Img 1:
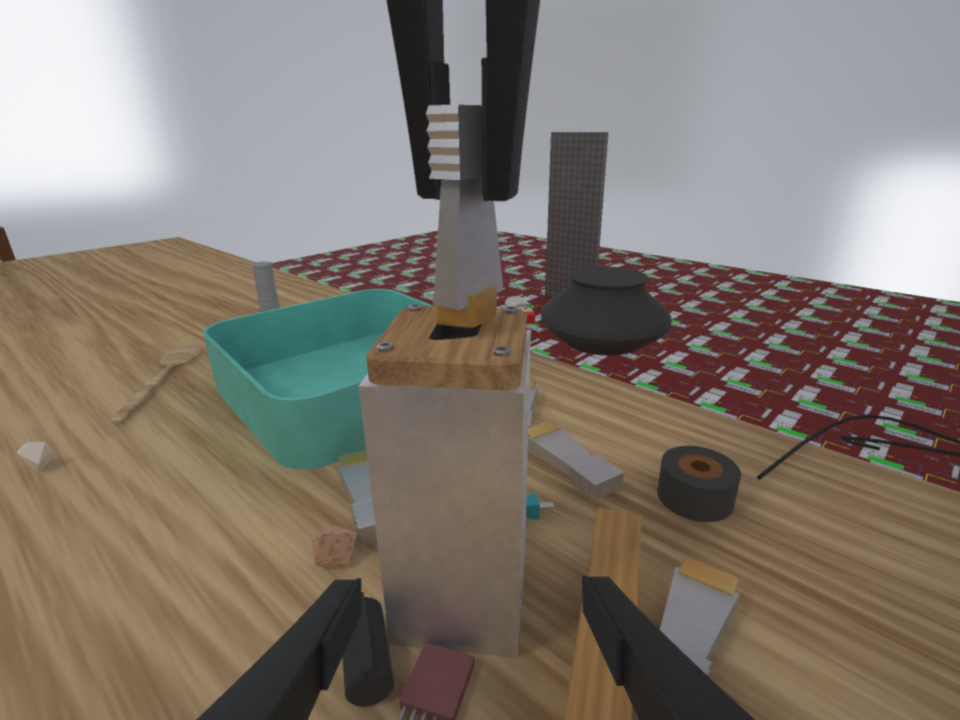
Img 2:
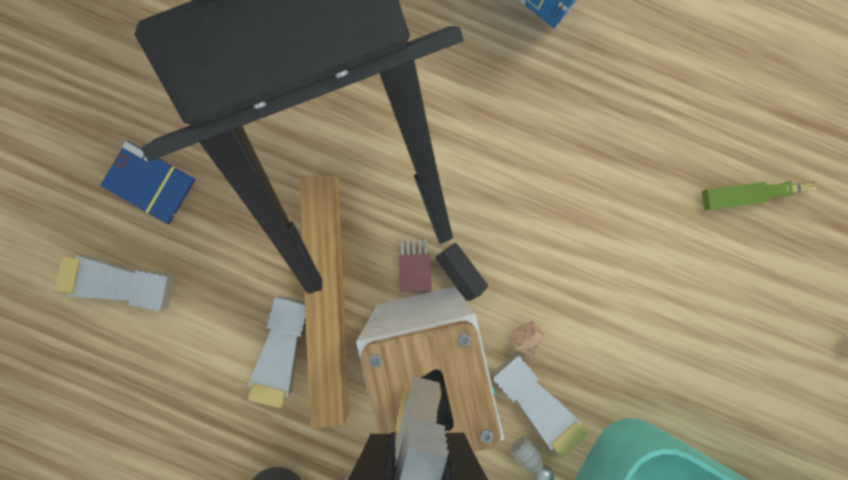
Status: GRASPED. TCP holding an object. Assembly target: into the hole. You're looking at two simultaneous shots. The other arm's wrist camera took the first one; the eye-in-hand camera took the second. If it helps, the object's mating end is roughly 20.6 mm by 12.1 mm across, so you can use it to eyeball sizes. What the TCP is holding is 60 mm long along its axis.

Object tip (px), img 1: (470, 318)
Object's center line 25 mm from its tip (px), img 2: (417, 433)
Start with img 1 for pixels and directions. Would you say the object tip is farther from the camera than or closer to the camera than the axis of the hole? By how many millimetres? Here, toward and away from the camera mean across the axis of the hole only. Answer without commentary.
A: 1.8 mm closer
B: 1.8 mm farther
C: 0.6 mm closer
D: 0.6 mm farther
A
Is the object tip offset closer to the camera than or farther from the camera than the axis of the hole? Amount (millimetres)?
1.8 mm closer
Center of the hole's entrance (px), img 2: (429, 403)
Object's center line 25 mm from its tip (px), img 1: (468, 237)
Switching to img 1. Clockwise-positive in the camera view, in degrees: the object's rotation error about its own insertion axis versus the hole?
28°
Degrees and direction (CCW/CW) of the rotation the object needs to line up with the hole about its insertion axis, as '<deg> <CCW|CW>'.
28 CCW
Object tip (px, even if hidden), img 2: (417, 405)
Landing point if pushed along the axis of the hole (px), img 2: (417, 402)
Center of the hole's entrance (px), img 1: (457, 327)
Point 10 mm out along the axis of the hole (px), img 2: (430, 412)
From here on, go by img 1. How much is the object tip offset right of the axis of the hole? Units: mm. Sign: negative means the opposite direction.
4.1
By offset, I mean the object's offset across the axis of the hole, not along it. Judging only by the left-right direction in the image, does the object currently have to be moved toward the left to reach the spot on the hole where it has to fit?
Yes
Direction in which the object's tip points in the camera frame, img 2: [-0.02, 0.02, 1.00]
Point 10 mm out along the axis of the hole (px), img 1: (456, 297)
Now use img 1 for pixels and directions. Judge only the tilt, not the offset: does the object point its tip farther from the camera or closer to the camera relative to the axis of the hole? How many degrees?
0°
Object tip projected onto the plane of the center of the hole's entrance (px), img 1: (470, 328)
